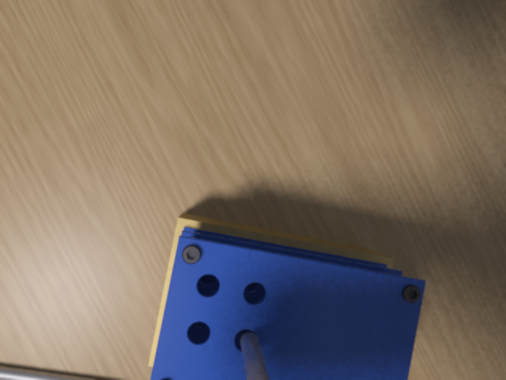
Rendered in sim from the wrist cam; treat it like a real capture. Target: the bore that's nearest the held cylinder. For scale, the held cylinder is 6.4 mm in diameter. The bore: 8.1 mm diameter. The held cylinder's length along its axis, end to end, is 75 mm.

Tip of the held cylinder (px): (249, 341)
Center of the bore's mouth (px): (245, 340)
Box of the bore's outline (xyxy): [234, 329, 257, 352]
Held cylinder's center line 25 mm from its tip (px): (256, 372)
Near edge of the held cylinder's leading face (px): (246, 332)
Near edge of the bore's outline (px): (242, 329)
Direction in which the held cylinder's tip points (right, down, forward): [-0.10, -0.02, 0.99]
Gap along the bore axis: 0 mm
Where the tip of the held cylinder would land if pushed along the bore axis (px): (249, 341)
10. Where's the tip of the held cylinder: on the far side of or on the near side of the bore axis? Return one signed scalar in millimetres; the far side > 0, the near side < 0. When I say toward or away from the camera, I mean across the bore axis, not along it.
0
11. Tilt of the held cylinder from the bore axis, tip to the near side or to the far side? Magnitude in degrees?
Near side, 1°
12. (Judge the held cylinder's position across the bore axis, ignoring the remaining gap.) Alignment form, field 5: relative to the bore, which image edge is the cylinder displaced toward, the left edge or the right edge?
Right edge
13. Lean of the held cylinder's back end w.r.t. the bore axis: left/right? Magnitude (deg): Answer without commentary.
Left, 1°
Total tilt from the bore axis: 2°
